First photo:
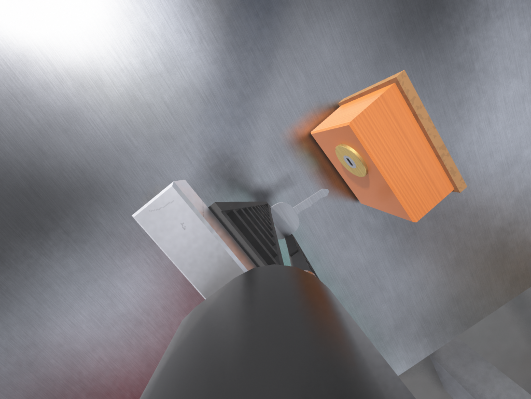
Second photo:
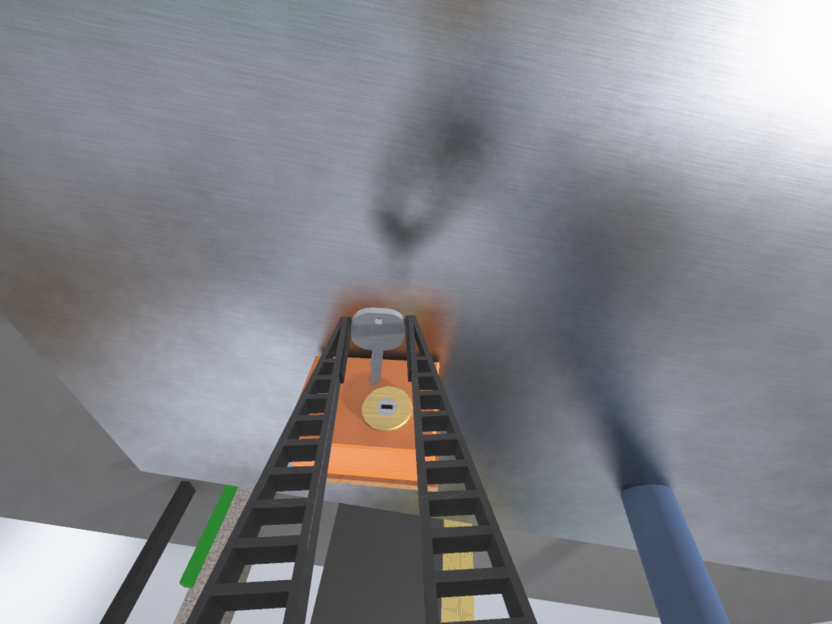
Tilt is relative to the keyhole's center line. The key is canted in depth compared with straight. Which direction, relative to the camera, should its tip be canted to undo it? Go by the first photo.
Toward the camera
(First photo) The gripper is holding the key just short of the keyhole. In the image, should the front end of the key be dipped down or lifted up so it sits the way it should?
up
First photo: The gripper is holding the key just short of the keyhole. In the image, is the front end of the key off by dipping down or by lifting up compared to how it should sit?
down
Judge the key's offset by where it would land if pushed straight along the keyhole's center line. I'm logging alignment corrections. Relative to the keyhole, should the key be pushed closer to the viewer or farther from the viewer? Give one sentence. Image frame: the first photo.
It should be pushed farther from the viewer.
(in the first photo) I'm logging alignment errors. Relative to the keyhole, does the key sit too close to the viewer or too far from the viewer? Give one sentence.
It sits too close to the viewer.
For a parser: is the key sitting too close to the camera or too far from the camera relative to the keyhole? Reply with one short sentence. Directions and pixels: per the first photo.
It is too close to the camera.
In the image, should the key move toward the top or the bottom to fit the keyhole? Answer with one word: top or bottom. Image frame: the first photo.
top
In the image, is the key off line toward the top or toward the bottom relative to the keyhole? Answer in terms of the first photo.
Toward the bottom
